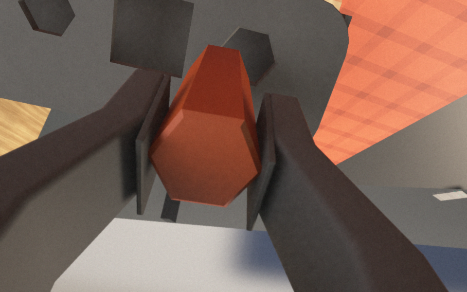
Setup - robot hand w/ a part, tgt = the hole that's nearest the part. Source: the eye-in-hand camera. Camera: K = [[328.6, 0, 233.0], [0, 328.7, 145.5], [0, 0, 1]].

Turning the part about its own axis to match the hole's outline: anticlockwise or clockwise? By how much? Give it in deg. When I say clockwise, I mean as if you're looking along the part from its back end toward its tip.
3° clockwise
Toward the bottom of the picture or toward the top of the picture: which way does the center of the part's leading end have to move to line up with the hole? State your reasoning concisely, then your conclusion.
Tip at x=219, y=72, hole at x=247, y=57
Gap along the axis ≈ 9.2 mm
Pushed straight in, it lands at x=220, y=67
Its miss has a component of 10.5 px toward the bottom of the picture
Scale that way ≈ 2.26 px/mm
Offset = 10.5 / 2.26 = 4.6 mm
Answer: Up
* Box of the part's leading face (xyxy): [194, 47, 244, 96]
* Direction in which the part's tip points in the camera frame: [0.00, -0.44, 0.90]
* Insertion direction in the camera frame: [0.00, -0.44, 0.90]
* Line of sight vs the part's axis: 14°
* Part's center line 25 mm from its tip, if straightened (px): x=216, y=89
